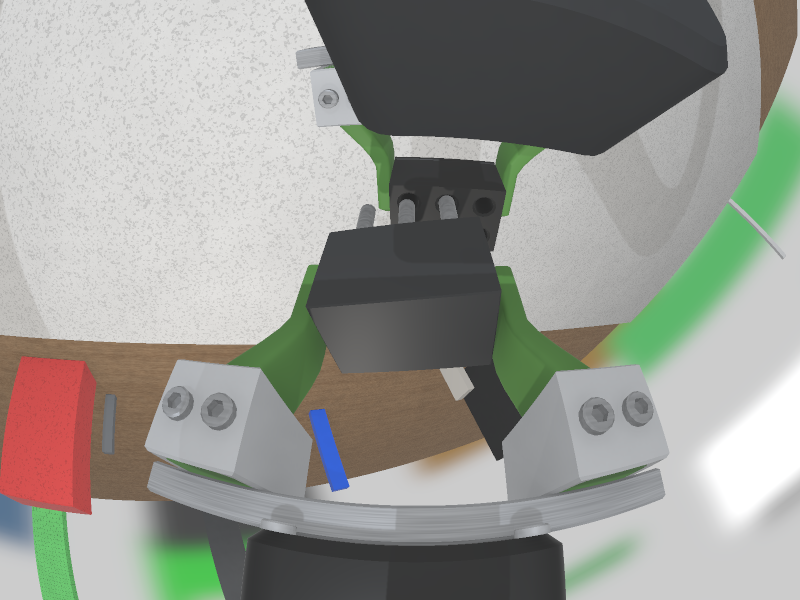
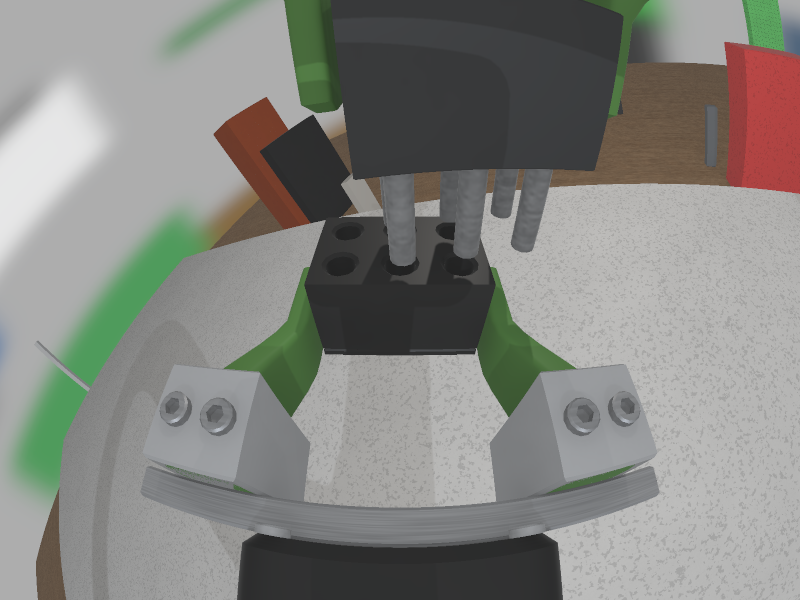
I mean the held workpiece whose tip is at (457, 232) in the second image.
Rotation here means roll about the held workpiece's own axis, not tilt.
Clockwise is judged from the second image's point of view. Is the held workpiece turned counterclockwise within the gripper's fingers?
Yes
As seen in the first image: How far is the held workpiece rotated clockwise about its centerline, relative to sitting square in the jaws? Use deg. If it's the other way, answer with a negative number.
-7
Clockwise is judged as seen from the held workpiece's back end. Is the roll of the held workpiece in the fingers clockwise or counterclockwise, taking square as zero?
Counterclockwise
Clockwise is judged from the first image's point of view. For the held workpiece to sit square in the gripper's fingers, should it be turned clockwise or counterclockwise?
Clockwise
